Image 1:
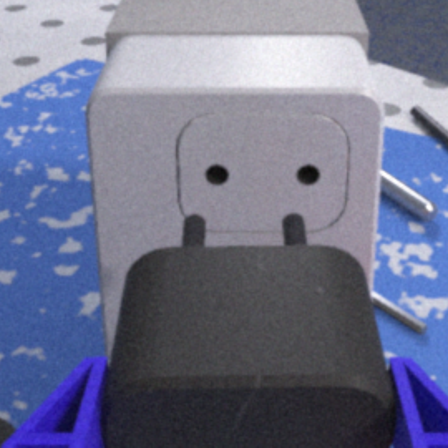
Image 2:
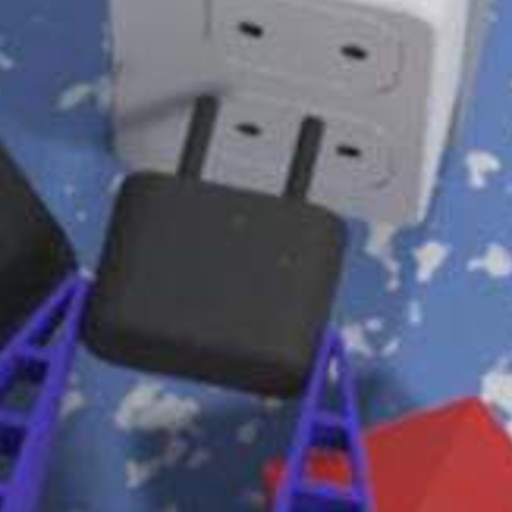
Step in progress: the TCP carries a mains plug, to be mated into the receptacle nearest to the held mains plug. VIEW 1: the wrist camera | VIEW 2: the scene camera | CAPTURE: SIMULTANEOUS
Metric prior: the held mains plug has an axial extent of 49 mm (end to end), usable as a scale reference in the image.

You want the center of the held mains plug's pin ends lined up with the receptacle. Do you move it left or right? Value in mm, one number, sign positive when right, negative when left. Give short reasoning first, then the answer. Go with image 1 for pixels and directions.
Tip at x=243, y=221, receptacle at x=262, y=175
Gap along the axis ≈ 13.7 mm
Pushed straight in, it lands at x=244, y=184
Its miss has a component of 18.4 px left
Scale that way ≈ 4.79 px/mm
Offset = 18.4 / 4.79 = 3.8 mm
Answer: +3.8

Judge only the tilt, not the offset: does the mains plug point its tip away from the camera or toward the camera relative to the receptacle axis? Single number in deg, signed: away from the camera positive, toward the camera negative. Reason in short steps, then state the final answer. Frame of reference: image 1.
If it were straight, the mains plug would be seen about 33° from end-on
It's seen about 36° from end-on
Its back end leans 36 - 33 = 3° away from the camera, so its tip points toward the camera
Answer: -3

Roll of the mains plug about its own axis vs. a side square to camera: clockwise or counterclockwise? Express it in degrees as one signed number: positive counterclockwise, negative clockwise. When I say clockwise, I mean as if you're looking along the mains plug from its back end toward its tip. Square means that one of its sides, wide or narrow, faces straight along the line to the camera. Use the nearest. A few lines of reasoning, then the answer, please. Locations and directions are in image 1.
Across its tip, its midline runs from x=183, y=222 to x=303, y=220
Square to the camera, that would run from x=183, y=223 to x=303, y=219
So it's rolled about 1° clockwise
Answer: -1

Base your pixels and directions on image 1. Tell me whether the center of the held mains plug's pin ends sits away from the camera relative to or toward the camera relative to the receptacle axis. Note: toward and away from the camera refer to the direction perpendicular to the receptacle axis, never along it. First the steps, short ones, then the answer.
Image 1: tip at x=243, y=221, receptacle at x=262, y=175
Image 2: tip at x=261, y=109, receptacle at x=302, y=41
Let g be the gap along the axis, d the offset away from image 1's camera, and s the offset to the right in image 1
s ≈ -3.8 mm
In image 1 it looks 8.8 mm out along the axis: 0.5 g + 0.86 d + 0.02 s = 8.8
In image 2 it looks 13.4 mm out along the axis: 0.89 g + 0.46 d - 0.06 s = 13.4
Solving: g = 13.5 mm, d = 2.5 mm
Answer: Away
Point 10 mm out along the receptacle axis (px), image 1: x=263, y=200
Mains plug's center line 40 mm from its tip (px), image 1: x=248, y=385
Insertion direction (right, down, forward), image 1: [0.00, -0.36, 0.93]
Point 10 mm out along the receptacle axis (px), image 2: x=288, y=89
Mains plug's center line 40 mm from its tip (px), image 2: x=206, y=318
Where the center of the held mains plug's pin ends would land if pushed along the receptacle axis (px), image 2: x=281, y=42

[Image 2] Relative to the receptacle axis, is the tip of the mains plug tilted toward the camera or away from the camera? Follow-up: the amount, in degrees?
Toward, 3 deg

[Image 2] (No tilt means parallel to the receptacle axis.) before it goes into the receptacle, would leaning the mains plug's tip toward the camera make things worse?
yes
